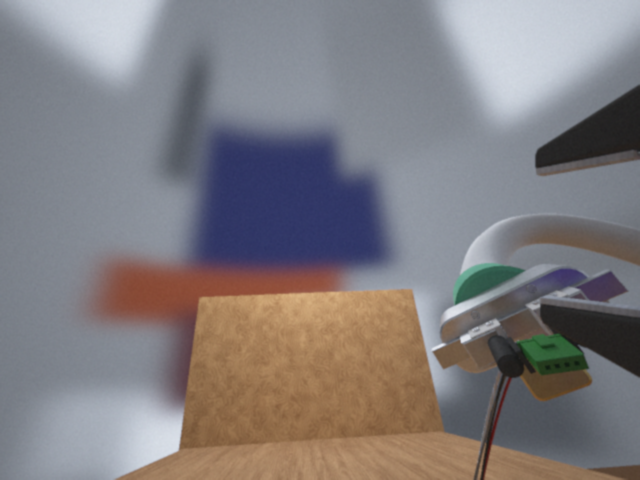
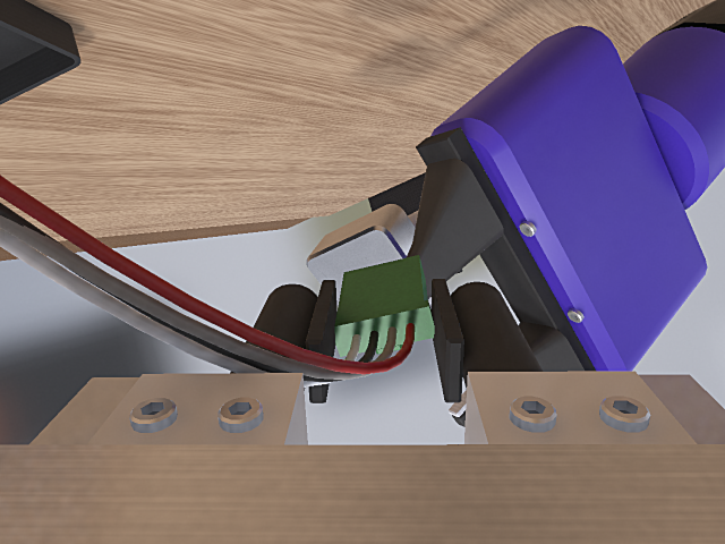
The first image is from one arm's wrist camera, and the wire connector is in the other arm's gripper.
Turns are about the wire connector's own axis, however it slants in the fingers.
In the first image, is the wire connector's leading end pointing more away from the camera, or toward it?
Toward
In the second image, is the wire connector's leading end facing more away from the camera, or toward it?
Away
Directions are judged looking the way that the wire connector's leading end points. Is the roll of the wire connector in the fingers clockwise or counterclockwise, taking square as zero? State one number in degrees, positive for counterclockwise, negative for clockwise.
14
